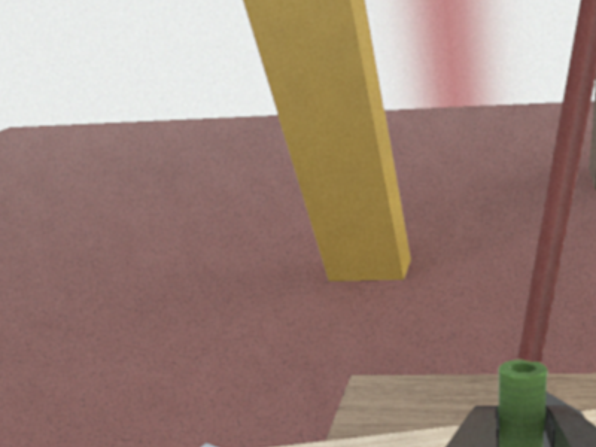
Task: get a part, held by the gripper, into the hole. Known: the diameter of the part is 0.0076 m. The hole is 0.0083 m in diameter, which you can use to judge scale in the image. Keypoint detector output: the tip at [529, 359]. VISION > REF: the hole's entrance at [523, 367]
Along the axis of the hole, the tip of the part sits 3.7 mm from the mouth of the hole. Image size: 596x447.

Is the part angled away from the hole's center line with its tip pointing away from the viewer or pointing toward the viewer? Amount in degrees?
Toward, 9°
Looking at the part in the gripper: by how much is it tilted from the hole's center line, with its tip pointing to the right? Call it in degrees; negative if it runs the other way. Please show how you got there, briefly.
Tip at [529, 359]
50 mm back along its center line: [561, 183]
If it were straight, that would be at [535, 179]
The difference has a component of 26.8 px to the right
At about 3.74 px/mm, that's 26.8 / 3.74 = 7.2 mm
Its back end leans asin(7.2 / 50) = 8° that way, so its tip points to the left
Answer: -8
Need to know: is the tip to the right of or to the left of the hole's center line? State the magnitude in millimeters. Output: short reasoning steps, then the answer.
Tip at [529, 359], hole at [523, 367]
Gap along the axis ≈ 3.7 mm
Pushed straight in, it lands at [529, 370]
Its miss has a component of 6.2 px to the right
Scale that way ≈ 3.23 px/mm
Offset = 6.2 / 3.23 = 1.9 mm
Answer: Right, 1.9 mm
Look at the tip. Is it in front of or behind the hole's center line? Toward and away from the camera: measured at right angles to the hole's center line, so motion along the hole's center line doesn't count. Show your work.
Tip at [529, 359], hole at [523, 367]
Gap along the axis ≈ 3.7 mm
Pushed straight in, it lands at [529, 370]
Its miss has a component of 2.5 px toward the viewer
Scale that way ≈ 1.19 px/mm
Offset = 2.5 / 1.19 = 2.1 mm
Answer: In front
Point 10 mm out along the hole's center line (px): [524, 337]
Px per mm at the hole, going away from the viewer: 1.2
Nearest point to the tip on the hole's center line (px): [523, 356]
